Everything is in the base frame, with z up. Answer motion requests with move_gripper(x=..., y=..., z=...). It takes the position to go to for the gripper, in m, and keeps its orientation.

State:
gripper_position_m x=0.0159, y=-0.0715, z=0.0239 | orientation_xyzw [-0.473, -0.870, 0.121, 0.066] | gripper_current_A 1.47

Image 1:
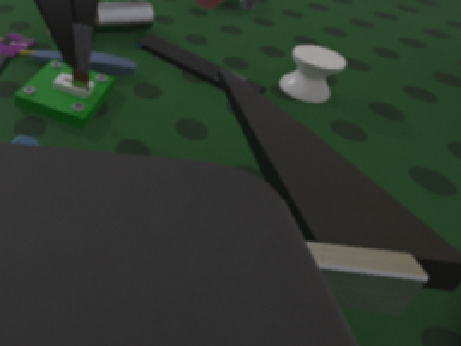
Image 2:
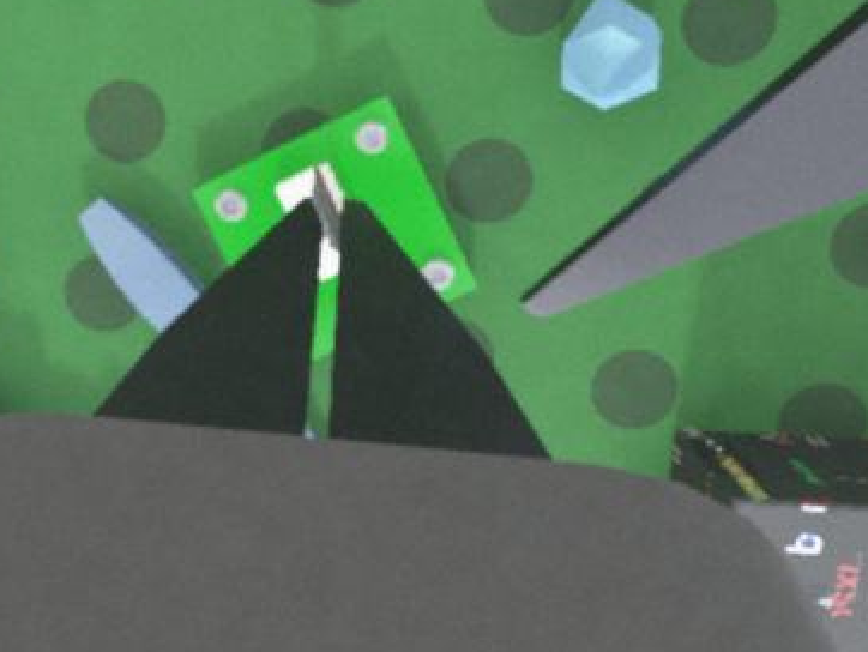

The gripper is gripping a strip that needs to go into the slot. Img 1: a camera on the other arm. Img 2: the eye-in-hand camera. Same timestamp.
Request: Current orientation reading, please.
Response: [-0.473, -0.870, 0.121, 0.066]
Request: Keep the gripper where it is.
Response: move_gripper(x=0.0159, y=-0.0715, z=0.0239)
